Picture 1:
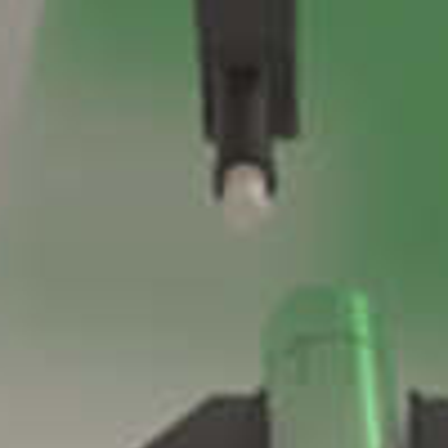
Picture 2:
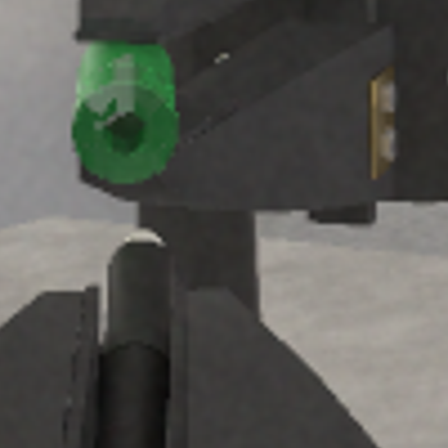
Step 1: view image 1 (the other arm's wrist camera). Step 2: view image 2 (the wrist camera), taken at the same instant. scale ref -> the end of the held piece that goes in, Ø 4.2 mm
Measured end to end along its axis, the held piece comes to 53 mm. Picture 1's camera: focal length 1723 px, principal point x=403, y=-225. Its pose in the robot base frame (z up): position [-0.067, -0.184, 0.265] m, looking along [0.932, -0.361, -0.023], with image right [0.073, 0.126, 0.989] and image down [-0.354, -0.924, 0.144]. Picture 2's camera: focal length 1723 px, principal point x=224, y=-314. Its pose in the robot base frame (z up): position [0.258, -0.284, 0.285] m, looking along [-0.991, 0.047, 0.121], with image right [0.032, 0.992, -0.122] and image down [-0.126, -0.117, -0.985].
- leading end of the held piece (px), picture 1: x=245, y=215
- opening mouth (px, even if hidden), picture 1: x=324, y=333
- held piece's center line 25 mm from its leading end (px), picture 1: x=241, y=89
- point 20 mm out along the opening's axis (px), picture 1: x=314, y=204
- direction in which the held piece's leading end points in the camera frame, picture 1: [0.10, 0.34, -0.93]
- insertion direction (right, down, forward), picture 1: [0.10, 0.37, -0.92]
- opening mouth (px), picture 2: x=124, y=132
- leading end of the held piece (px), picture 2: x=143, y=250
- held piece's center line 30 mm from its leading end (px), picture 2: x=134, y=385
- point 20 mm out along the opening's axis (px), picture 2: x=123, y=194
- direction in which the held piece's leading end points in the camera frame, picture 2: [-0.02, -0.05, 1.00]
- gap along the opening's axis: 16.1 mm
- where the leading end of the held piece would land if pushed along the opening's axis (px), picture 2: x=142, y=196
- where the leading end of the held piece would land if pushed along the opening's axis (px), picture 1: x=247, y=320
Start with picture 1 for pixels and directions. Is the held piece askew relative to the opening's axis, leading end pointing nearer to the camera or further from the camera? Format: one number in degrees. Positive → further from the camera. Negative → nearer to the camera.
-2
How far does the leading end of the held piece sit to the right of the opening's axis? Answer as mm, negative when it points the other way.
-7.1
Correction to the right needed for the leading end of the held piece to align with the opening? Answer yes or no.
yes
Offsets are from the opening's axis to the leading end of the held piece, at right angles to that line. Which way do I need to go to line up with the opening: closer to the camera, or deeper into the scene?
Deeper into the scene.
